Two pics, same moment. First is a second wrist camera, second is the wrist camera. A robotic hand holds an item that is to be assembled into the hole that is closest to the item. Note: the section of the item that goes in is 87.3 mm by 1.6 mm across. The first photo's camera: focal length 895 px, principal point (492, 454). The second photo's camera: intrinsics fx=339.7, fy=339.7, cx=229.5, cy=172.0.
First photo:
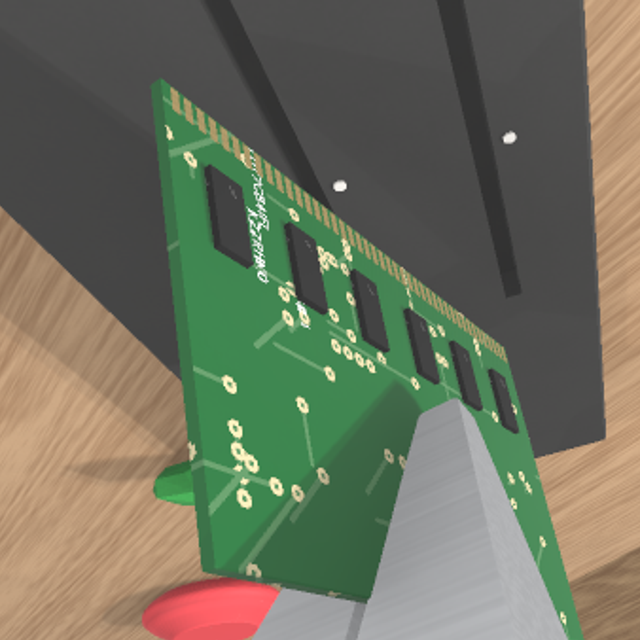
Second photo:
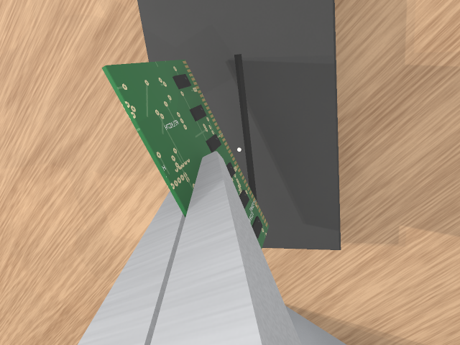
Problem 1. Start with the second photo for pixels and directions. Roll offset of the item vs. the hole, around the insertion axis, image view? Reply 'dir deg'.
ccw 20
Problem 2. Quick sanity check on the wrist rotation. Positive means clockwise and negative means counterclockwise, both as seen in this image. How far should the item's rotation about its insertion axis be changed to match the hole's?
20°
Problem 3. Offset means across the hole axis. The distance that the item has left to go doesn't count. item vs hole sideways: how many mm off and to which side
7.5 mm, left
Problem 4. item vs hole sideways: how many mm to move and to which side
7.5 mm, right
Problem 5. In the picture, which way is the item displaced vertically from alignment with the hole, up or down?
Up
